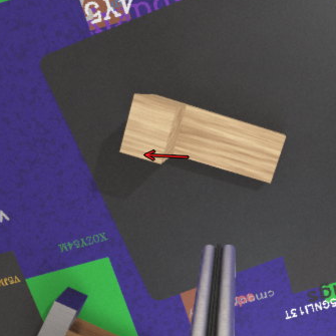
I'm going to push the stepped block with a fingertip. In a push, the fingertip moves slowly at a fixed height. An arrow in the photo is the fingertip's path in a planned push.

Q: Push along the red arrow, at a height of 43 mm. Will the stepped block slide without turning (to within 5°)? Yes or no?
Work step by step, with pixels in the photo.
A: The push goes from (187, 157) to (145, 154).
In the photo, it goes mostly left.
The center of mass is at (190, 134). Projected to the push's height, it's at (186, 137).
The push's line passes below the center of mass.
Pushing left, below the center of mass, turns it clockwise.
Answer: No
